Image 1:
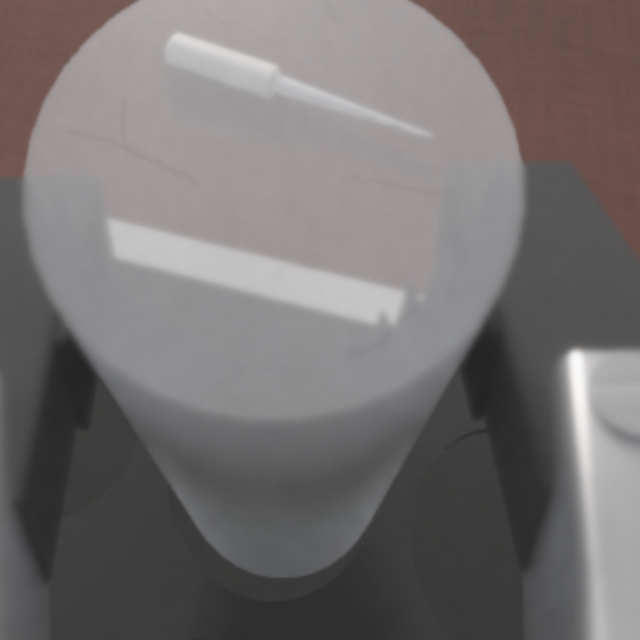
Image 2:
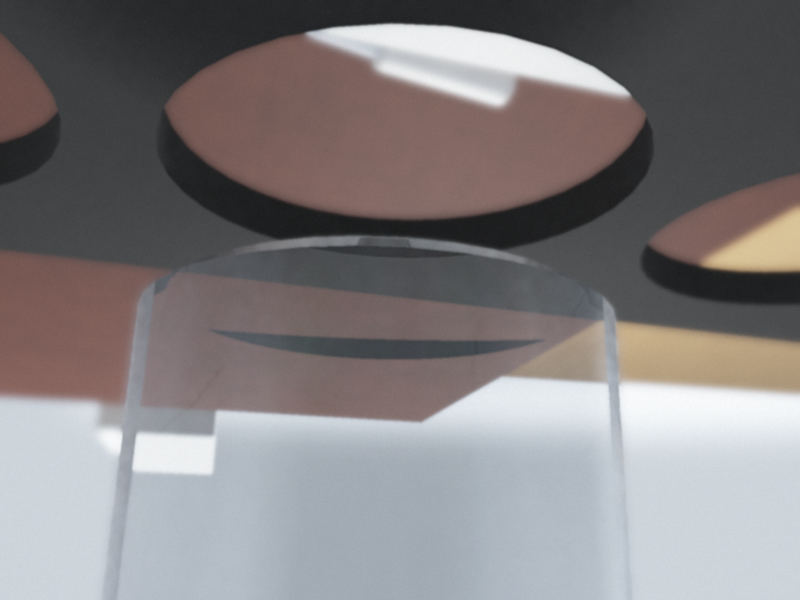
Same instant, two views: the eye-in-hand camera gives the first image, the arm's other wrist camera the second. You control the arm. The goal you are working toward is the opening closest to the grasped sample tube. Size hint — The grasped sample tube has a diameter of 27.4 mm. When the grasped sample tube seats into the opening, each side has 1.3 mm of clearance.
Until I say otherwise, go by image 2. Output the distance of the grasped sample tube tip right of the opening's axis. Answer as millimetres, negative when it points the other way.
-1.3
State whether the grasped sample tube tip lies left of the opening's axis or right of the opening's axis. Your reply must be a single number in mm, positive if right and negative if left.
-1.3
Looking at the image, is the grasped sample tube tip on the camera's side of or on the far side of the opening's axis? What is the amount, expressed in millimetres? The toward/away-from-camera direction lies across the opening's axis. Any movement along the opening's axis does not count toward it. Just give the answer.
far side, 0.5 mm
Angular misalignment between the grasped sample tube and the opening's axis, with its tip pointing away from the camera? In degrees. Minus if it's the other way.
0
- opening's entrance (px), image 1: (272, 473)
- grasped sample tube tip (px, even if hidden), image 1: (280, 457)
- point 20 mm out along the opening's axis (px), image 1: (270, 445)
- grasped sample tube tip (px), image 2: (377, 312)
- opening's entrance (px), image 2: (403, 174)
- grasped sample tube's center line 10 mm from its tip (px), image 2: (372, 483)
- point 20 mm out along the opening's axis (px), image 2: (395, 503)
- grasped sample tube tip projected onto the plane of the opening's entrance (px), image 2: (382, 177)
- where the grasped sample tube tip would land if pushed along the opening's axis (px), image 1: (281, 469)
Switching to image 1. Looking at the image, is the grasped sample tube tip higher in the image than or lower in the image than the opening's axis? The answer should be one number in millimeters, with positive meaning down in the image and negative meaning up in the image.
-0.5
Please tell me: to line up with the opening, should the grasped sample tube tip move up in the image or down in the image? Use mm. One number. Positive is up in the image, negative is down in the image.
-0.5
